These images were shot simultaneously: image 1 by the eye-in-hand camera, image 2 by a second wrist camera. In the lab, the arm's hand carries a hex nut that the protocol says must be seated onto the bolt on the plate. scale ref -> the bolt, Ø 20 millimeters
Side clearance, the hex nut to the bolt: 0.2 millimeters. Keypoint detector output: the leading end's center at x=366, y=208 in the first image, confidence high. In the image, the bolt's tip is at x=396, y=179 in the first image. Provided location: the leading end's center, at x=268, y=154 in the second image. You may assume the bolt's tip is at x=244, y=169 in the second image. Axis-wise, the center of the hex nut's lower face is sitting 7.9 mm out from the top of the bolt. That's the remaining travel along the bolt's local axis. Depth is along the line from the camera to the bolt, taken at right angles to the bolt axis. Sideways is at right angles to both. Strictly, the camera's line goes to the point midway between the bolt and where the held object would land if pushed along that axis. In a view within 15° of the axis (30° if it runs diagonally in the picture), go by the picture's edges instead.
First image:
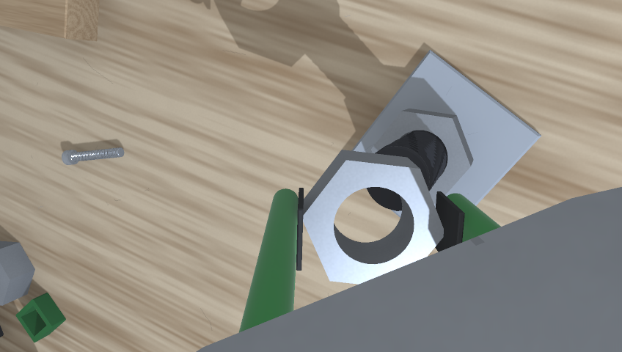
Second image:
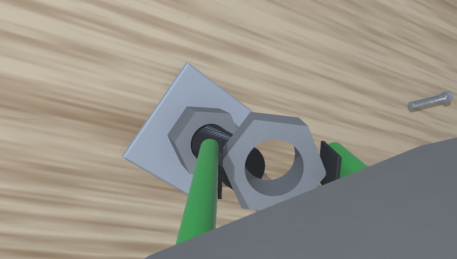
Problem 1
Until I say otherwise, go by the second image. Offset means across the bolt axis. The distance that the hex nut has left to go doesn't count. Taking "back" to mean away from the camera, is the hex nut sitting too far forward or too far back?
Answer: too far back

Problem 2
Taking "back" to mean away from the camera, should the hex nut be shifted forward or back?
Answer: forward

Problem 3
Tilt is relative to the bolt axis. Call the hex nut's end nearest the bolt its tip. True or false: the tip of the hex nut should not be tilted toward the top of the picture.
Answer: True

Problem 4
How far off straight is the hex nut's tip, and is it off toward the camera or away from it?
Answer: 18°, away from the camera

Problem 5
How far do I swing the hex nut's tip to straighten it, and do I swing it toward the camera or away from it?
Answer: 18°, toward the camera
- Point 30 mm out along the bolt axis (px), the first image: x=371, y=201
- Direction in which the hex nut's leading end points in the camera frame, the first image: [-0.01, -0.20, 0.98]
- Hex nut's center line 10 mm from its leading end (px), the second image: x=271, y=162
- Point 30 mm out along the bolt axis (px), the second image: x=280, y=196
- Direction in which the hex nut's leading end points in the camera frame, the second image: [-0.01, -0.20, 0.98]
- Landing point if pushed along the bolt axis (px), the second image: x=259, y=149
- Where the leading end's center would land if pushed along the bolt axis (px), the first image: x=372, y=202
